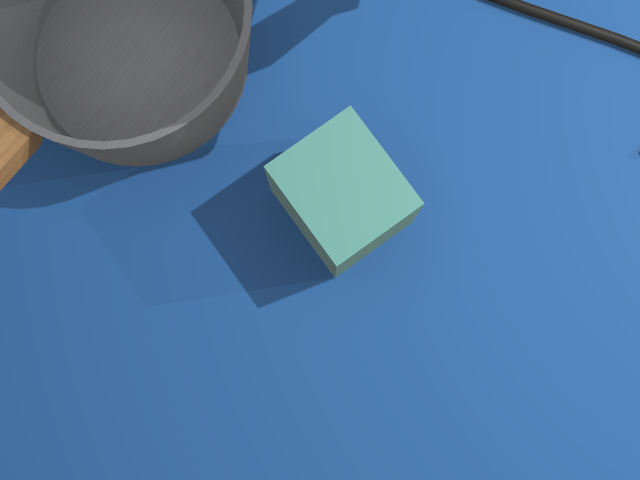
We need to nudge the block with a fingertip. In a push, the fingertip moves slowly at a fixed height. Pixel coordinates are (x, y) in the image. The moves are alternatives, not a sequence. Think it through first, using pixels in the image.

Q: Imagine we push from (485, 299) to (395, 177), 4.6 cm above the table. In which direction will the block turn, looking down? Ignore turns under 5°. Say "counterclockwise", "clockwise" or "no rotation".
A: Center of mass: (342, 196)
Looking along the push, its line passes 2.1 cm right of the center of mass.
Pushing on the right turns it counterclockwise.
Answer: counterclockwise

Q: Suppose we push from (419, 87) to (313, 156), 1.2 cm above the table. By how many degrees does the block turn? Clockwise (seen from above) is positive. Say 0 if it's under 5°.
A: Center of mass: (342, 196)
Looking along the push, its line passes 2.6 cm right of the center of mass.
Pushing on the right turns it counterclockwise.
Answer: -49

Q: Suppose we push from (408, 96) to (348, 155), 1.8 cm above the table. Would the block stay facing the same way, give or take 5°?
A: Center of mass: (342, 196)
Looking along the push, its line passes 1.3 cm right of the center of mass.
Pushing on the right turns it counterclockwise.
Answer: No

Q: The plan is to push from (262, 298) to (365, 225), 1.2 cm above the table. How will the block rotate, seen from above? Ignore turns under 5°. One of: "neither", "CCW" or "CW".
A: Center of mass: (342, 196)
Looking along the push, its line passes 1.6 cm right of the center of mass.
Pushing on the right turns it counterclockwise.
Answer: CCW
